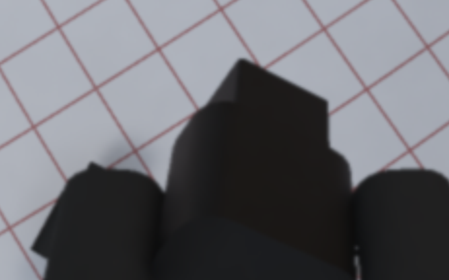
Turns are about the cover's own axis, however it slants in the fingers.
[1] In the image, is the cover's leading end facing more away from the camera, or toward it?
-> Away
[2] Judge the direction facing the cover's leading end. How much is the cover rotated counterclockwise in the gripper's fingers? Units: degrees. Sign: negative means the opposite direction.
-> 31
